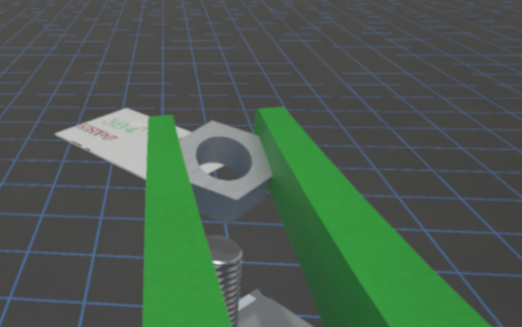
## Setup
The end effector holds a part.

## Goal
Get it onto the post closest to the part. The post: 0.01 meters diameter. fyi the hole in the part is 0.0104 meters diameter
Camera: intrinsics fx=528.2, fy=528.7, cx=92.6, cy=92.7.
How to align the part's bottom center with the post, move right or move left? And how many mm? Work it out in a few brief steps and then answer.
Bottom at [216, 184], post at [218, 247]
Gap along the axis ≈ 14.4 mm
Pushed straight on, it lands at [213, 245]
Its miss has a component of 4.6 px left
Scale that way ≈ 5.0 px/mm
Offset = 4.6 / 5.0 = 0.9 mm
=> Right, 0.9 mm
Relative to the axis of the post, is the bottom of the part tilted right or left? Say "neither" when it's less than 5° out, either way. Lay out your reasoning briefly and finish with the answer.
Bottom at [216, 184]
10 mm back along its center line: [225, 152]
If it were straight, that would be at [218, 137]
The difference has a component of 7.2 px right
At about 5.47 px/mm, that's 7.2 / 5.47 = 1.3 mm
Its top leans asin(1.3 / 10) = 7° that way, so its bottom points left
=> Left
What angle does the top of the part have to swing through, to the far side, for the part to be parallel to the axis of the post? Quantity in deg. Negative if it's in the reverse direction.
25
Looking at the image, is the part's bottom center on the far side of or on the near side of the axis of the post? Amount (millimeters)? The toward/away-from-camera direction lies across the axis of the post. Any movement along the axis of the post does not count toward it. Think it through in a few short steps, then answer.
Bottom at [216, 184], post at [218, 247]
Gap along the axis ≈ 14.4 mm
Pushed straight on, it lands at [213, 245]
Its miss has a component of 2.0 px to the far side
Scale that way ≈ 2.9 px/mm
Offset = 2.0 / 2.9 = 0.7 mm
=> Far side, 0.7 mm
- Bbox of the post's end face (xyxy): [194, 234, 242, 262]
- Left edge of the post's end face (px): [194, 245]
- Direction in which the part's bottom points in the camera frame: [0.01, 0.70, 0.71]
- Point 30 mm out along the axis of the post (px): [224, 112]
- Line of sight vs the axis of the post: 55°
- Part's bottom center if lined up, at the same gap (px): [221, 186]
